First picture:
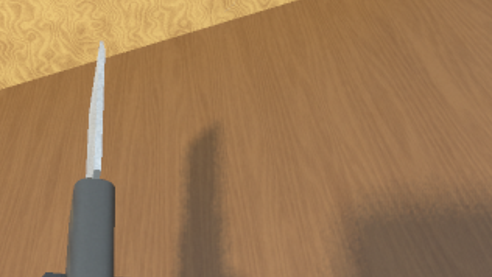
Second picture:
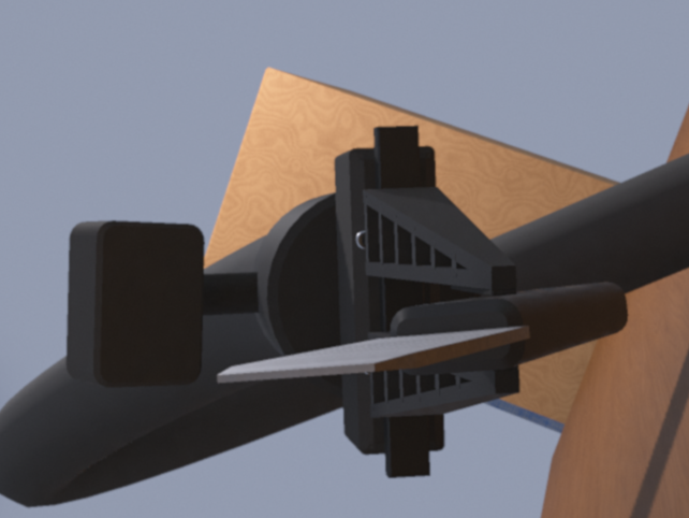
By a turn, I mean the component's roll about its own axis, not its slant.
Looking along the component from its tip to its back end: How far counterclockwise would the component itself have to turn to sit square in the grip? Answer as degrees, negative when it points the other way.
-5.0
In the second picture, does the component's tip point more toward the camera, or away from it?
Toward
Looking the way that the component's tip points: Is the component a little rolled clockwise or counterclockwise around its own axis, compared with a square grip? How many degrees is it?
5.0 degrees clockwise
